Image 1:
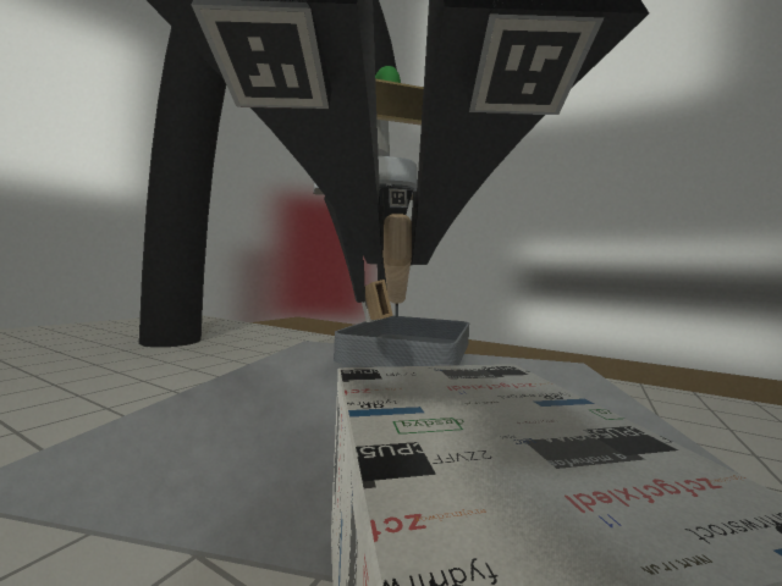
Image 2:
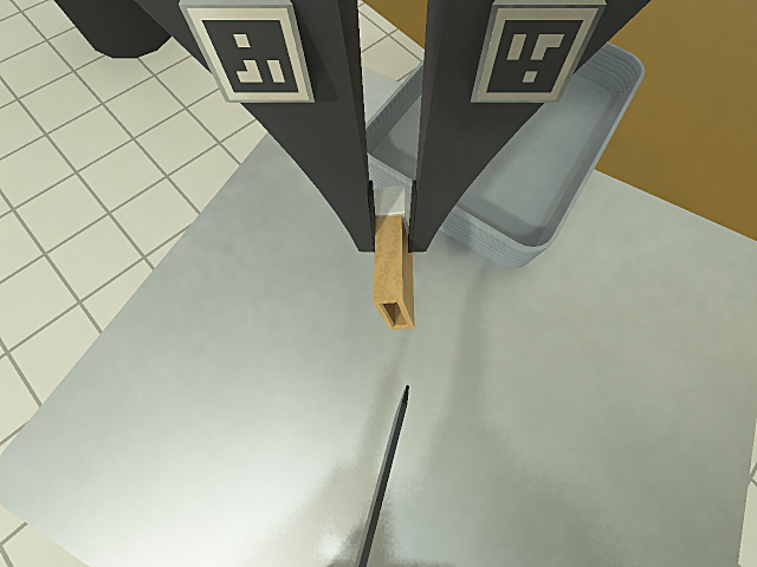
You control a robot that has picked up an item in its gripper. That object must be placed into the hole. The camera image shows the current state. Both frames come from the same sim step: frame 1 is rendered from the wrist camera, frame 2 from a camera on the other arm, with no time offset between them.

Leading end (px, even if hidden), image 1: (396, 304)
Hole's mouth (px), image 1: (382, 299)
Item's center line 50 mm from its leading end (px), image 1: (396, 291)
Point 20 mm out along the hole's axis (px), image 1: (389, 296)
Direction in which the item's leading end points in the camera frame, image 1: [-0.03, 0.23, 0.97]
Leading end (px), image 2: (406, 388)
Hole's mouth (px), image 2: (395, 316)
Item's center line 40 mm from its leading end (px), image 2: (372, 516)
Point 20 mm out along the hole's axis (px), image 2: (395, 368)
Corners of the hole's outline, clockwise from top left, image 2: (381, 304), (396, 303), (407, 326), (394, 327)
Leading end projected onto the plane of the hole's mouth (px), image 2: (405, 322)
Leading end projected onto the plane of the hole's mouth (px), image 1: (387, 306)
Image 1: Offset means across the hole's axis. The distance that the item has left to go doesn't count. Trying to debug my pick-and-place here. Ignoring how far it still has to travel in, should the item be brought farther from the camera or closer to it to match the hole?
Closer
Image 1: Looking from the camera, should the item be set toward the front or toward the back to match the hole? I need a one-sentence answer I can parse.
It should be set toward the front.
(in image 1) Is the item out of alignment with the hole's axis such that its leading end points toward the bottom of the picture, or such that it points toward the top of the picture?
Down
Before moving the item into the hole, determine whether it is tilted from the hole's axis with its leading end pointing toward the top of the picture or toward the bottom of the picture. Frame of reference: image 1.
Down
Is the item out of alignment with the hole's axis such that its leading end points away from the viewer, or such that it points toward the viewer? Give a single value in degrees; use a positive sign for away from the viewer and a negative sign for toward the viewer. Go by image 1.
14
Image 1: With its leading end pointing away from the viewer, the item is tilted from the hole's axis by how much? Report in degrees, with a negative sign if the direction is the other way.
14
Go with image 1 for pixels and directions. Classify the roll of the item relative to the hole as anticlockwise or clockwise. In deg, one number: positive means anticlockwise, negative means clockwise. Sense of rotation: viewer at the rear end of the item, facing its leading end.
-16
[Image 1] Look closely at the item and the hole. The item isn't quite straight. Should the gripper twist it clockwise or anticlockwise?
anticlockwise
